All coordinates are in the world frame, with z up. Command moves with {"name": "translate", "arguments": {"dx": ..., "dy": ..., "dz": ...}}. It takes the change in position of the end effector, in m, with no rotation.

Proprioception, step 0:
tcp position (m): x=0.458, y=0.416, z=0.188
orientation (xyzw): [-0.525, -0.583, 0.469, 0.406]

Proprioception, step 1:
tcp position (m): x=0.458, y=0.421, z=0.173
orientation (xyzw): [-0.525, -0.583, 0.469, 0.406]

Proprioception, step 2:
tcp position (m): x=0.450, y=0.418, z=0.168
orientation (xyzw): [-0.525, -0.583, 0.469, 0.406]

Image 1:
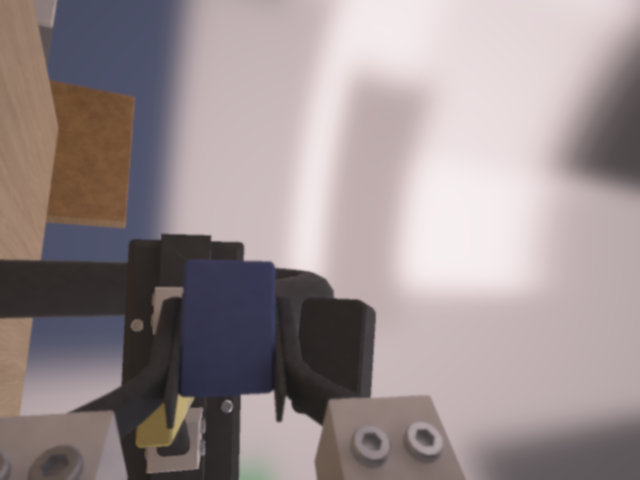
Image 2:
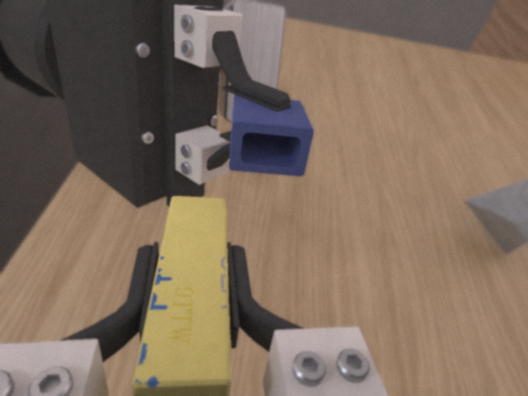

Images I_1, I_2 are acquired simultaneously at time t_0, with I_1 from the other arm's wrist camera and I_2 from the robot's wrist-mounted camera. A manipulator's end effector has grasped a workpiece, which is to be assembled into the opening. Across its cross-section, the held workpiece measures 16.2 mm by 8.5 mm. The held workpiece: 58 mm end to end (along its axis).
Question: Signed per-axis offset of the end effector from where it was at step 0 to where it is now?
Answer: x=-0.008, y=0.002, z=-0.020
